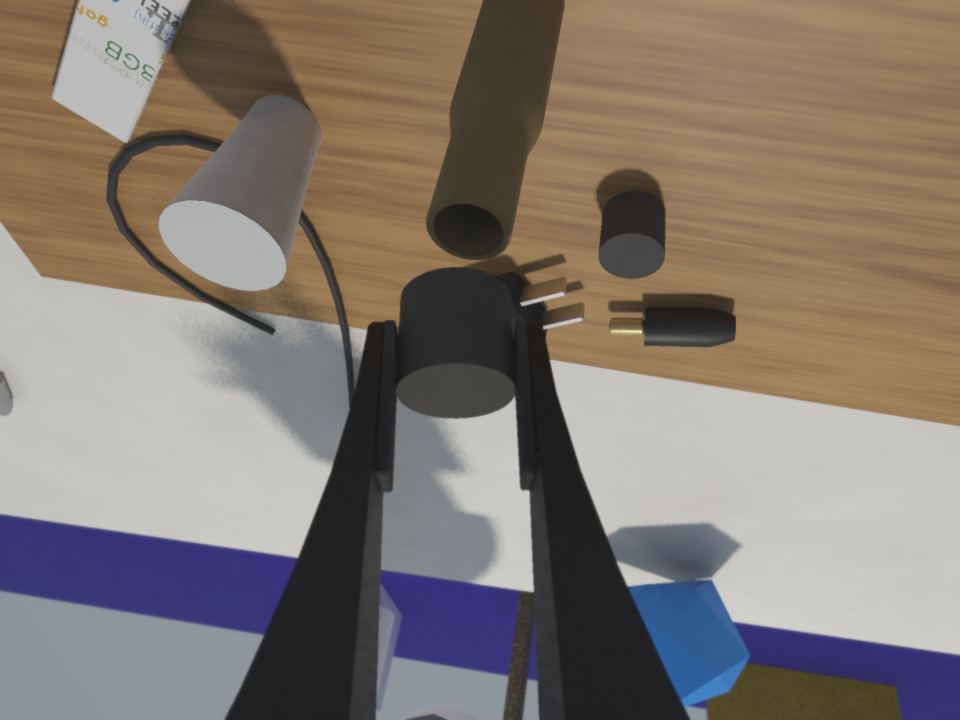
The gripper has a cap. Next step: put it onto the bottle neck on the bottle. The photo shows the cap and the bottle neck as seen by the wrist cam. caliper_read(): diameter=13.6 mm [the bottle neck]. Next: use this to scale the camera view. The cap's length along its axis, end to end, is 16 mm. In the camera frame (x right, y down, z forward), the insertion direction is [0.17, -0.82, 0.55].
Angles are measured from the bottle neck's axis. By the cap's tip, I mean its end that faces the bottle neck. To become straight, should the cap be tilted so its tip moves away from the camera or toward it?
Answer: It should be tilted so its tip moves away from the camera.
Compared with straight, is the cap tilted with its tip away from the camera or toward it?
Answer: It's tilted with its tip toward the camera.
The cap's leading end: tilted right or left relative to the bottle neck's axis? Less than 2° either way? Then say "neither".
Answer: Left
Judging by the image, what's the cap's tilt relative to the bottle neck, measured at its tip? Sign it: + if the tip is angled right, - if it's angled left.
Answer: -11°
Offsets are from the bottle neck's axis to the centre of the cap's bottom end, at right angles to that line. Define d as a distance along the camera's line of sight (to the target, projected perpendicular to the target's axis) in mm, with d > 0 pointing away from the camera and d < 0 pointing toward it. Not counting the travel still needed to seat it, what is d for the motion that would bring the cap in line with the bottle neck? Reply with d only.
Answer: -4.9
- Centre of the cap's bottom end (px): (455, 299)
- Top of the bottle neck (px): (468, 231)
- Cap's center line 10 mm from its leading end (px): (456, 356)
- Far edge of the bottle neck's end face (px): (461, 259)
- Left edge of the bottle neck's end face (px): (425, 220)
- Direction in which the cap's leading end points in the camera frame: [-0.02, -0.87, 0.50]
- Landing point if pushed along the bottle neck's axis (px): (467, 252)
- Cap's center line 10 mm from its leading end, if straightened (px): (442, 352)
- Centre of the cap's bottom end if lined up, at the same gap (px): (456, 278)
